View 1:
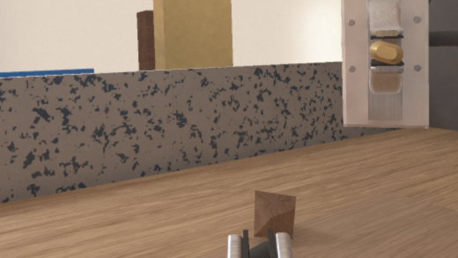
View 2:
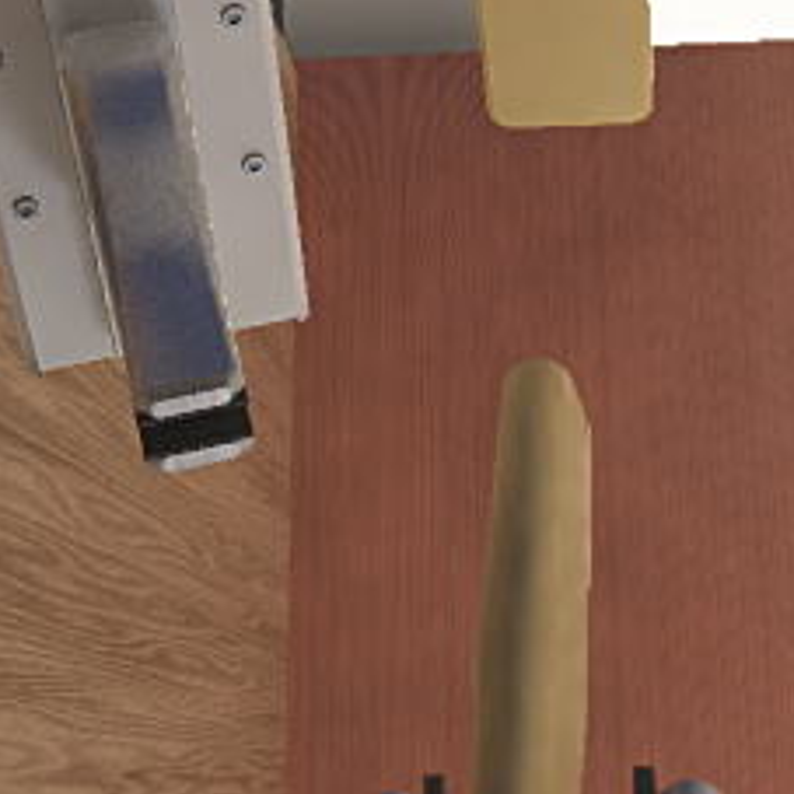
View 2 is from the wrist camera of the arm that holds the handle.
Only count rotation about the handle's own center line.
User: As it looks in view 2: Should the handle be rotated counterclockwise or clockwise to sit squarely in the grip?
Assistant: Clockwise

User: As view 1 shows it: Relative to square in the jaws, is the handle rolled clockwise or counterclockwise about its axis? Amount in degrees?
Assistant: 17° clockwise

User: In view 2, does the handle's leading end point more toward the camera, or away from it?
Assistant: Away

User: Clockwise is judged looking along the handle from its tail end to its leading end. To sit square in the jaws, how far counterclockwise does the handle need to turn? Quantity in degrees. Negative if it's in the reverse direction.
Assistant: -17

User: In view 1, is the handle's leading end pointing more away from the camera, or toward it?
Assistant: Toward
